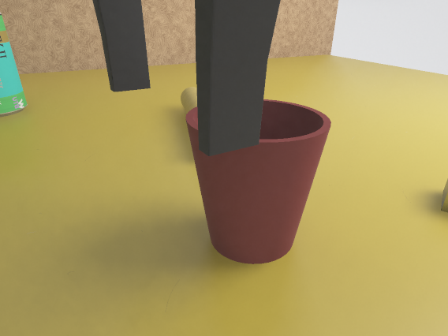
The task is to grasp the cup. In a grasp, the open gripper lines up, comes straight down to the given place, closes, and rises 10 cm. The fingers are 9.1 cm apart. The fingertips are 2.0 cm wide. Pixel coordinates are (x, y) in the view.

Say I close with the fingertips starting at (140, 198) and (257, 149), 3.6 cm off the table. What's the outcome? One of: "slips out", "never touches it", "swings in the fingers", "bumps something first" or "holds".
slips out
